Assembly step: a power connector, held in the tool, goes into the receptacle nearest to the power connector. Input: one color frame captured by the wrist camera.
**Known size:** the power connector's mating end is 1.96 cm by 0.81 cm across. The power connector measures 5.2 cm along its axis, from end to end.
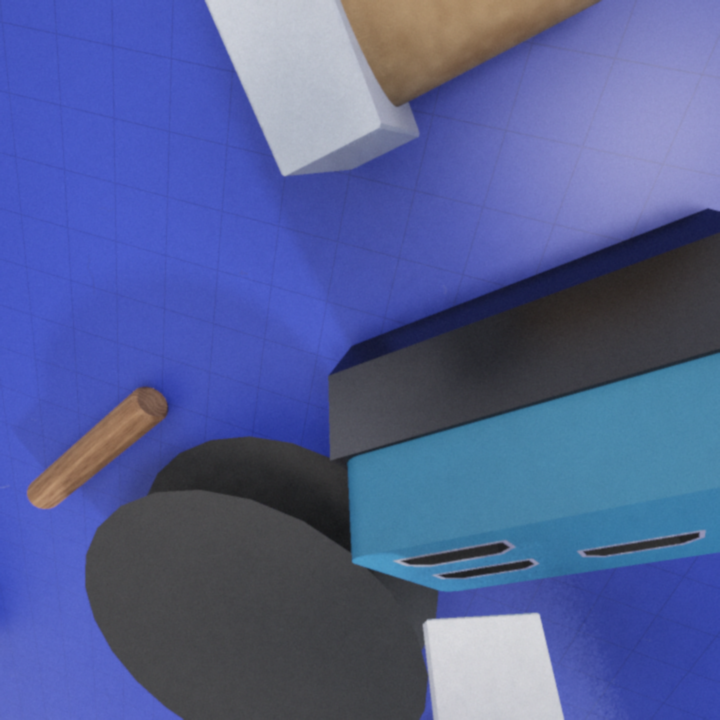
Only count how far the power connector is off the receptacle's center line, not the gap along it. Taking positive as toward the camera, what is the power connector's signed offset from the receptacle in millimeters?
-3.1 mm
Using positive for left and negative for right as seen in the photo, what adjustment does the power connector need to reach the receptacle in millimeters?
+1.9 mm
